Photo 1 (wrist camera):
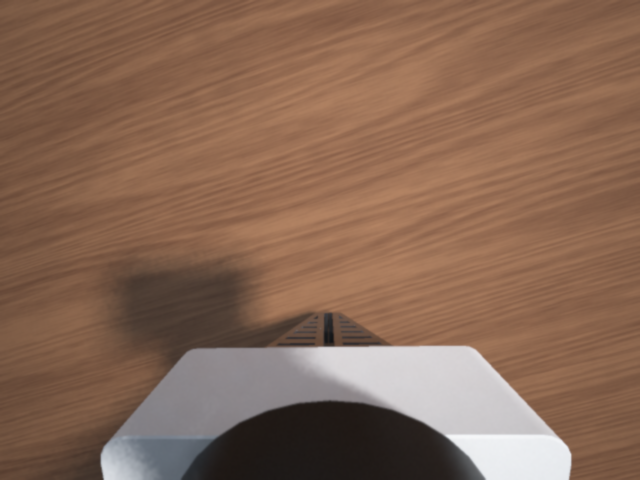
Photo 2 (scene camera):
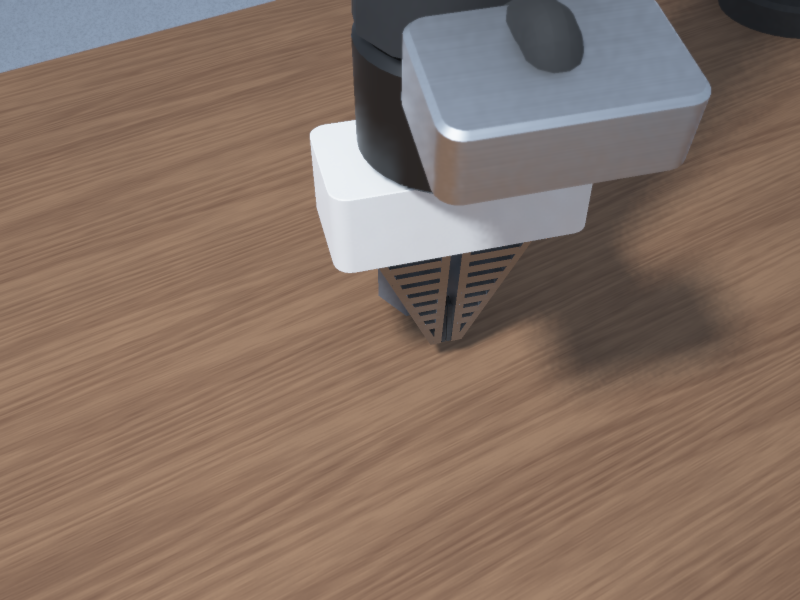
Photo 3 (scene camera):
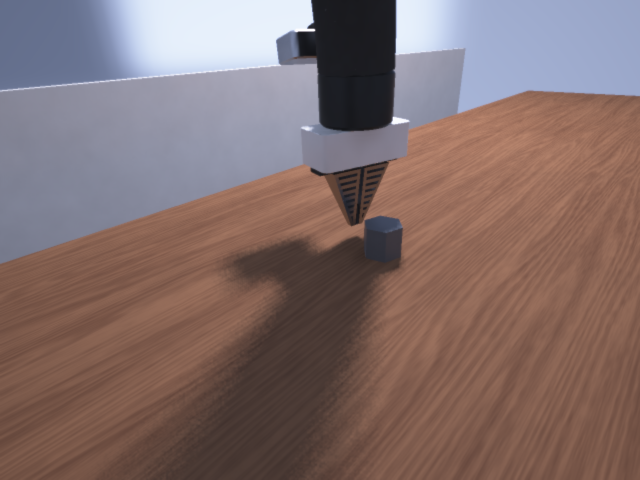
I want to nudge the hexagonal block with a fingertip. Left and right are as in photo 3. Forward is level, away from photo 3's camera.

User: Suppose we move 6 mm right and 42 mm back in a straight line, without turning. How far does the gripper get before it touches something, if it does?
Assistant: About 25 mm
